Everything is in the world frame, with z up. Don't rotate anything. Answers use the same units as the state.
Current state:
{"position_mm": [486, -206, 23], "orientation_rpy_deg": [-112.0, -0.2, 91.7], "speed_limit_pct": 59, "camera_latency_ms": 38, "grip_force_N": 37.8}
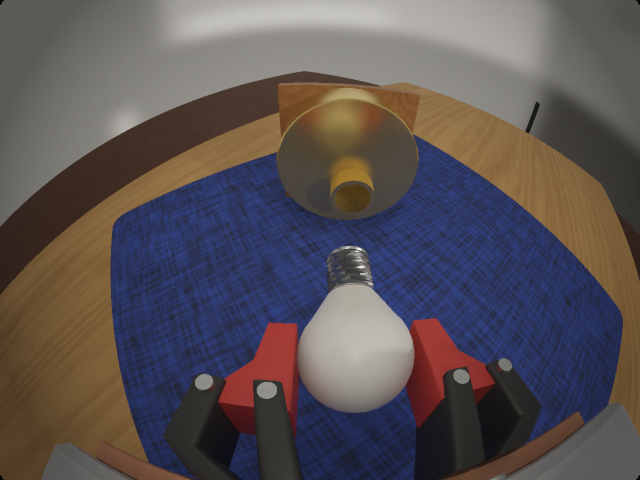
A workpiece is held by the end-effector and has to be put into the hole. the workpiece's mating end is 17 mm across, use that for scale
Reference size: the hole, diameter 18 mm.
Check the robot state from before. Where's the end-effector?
[486, -206, 23]
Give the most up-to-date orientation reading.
[-112.0, -0.2, 91.7]
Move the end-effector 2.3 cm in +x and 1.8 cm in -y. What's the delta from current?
[23, -18, 0]
